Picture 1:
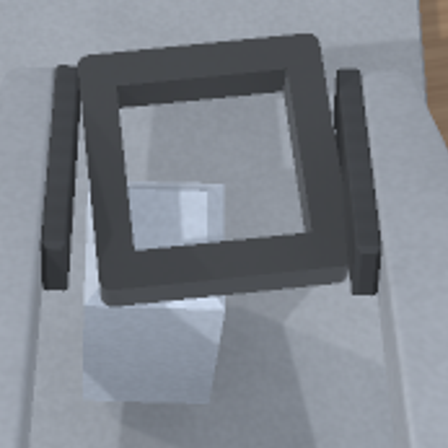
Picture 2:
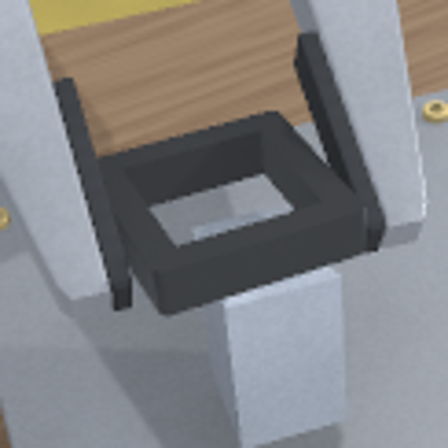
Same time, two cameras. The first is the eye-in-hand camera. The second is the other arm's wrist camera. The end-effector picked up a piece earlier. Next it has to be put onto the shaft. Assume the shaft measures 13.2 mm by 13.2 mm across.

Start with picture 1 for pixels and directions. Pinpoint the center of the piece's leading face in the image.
(210, 178)
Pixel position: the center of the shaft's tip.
(156, 235)
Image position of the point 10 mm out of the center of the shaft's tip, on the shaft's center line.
(160, 186)
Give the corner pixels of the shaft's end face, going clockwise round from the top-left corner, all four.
(106, 188), (206, 191), (207, 284), (103, 281)
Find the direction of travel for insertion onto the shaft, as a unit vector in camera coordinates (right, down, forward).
[-0.03, 0.56, 0.83]
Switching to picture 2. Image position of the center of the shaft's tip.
(264, 240)
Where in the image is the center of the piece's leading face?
(225, 229)
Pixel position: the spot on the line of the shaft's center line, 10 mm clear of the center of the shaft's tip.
(257, 170)
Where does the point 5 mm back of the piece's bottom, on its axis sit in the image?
(220, 189)
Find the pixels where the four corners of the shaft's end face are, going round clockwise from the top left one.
(210, 223), (292, 202), (319, 258), (234, 280)
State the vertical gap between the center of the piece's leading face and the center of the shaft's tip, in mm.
6
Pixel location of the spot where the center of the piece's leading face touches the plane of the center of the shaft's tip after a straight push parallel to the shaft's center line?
(230, 270)
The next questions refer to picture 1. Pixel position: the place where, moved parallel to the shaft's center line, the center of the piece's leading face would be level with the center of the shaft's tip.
(206, 207)
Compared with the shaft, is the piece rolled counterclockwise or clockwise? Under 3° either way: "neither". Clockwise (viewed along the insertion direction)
counterclockwise
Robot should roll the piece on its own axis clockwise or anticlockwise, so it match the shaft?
clockwise
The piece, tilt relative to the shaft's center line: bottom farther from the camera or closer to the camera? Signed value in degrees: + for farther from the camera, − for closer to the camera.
+8
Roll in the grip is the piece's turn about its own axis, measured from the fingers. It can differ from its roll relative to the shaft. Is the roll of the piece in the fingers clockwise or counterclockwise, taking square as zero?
counterclockwise
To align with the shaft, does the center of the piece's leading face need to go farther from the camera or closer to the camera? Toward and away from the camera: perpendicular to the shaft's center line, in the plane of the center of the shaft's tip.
closer
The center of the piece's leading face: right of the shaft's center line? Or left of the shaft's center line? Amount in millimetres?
4 mm right
